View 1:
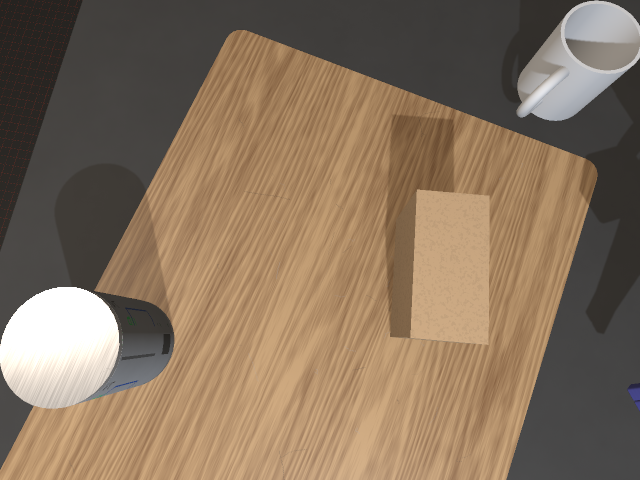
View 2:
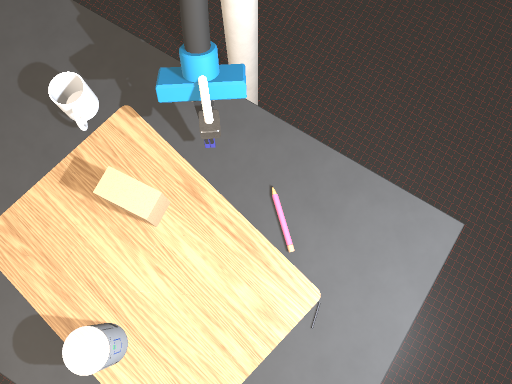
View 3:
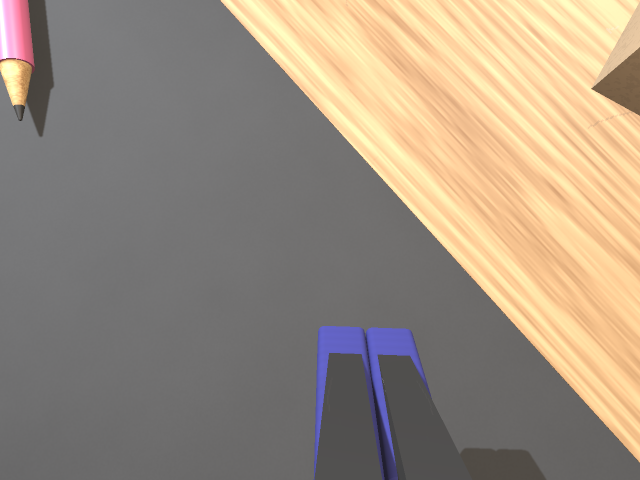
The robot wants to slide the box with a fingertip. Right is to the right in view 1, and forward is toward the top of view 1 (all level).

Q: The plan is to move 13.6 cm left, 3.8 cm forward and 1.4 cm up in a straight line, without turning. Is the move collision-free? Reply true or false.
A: false
